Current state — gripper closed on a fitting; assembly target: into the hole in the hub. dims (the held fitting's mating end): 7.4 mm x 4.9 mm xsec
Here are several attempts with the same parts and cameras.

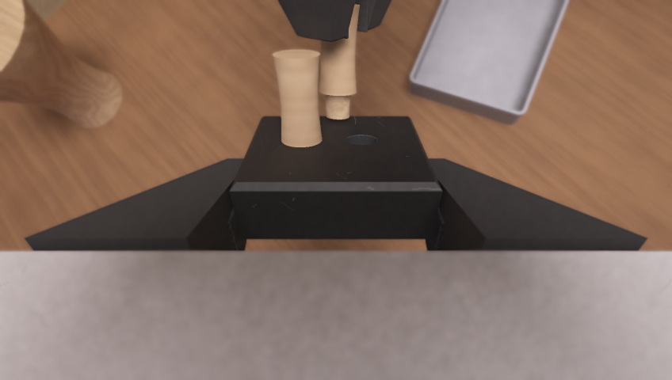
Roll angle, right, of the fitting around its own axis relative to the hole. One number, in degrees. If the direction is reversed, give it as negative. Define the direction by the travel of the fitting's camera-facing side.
-10
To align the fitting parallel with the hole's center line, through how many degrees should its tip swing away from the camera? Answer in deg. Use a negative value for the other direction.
+4
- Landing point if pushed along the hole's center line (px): (337, 118)

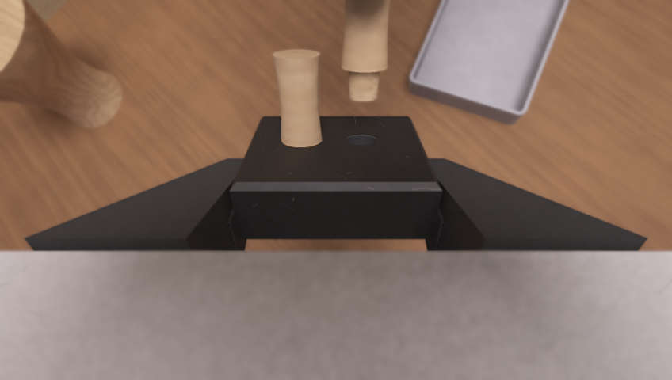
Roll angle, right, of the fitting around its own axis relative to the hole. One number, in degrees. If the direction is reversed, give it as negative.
0
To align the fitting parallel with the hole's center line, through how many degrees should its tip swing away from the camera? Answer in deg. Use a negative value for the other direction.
0
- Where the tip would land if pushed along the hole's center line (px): (360, 139)

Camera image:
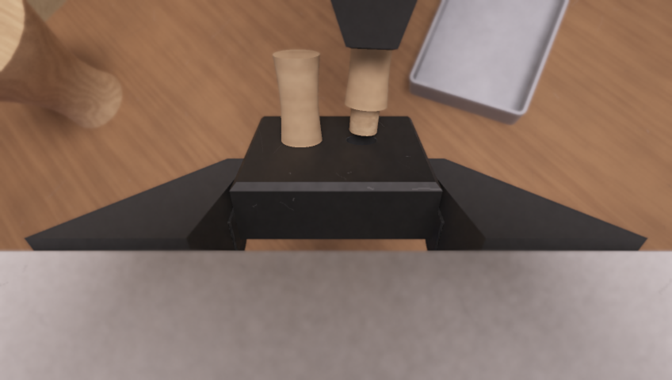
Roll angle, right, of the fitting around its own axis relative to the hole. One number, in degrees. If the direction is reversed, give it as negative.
-10
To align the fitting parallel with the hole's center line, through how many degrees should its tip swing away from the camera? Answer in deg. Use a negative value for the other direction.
+1
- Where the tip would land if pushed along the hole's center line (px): (362, 139)

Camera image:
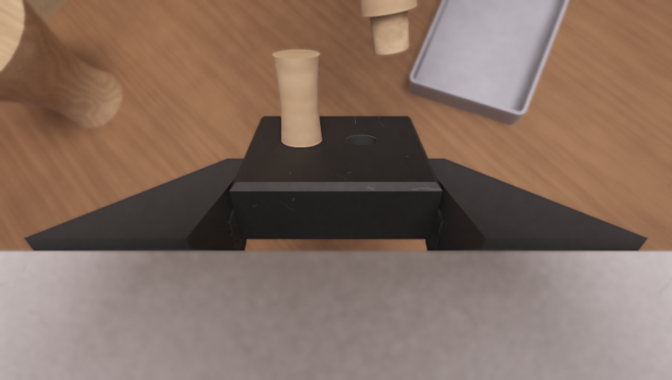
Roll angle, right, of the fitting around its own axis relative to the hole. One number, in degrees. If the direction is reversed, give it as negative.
+2
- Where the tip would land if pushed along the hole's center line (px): (381, 155)
